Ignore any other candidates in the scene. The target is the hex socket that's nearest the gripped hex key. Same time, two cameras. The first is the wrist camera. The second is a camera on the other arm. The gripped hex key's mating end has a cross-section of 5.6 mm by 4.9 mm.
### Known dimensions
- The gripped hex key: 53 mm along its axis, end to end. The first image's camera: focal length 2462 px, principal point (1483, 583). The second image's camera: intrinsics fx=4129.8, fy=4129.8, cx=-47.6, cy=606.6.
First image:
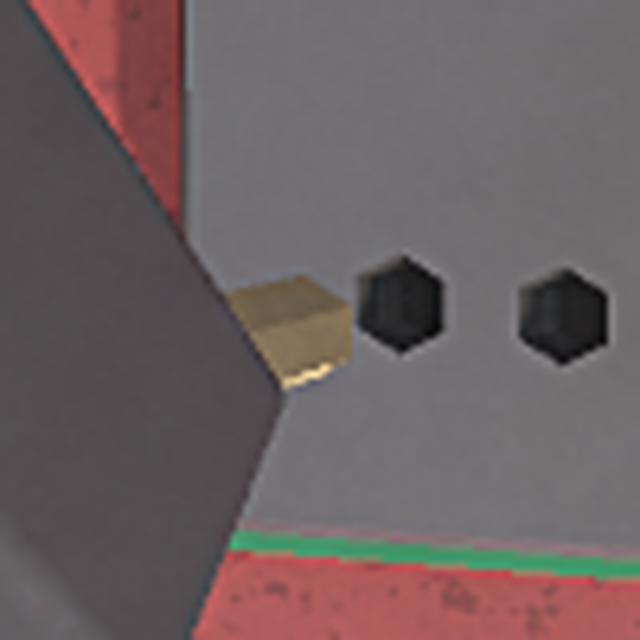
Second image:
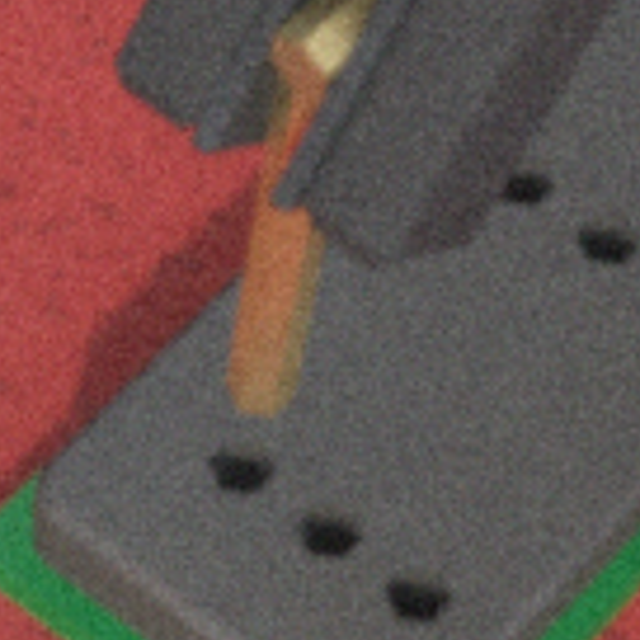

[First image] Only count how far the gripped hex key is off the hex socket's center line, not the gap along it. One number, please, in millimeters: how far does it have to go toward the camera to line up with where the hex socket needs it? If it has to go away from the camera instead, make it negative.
-1 mm
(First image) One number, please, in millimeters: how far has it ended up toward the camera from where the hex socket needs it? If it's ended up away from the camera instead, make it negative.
+1 mm
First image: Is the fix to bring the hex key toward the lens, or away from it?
Away from the lens, 1 mm.
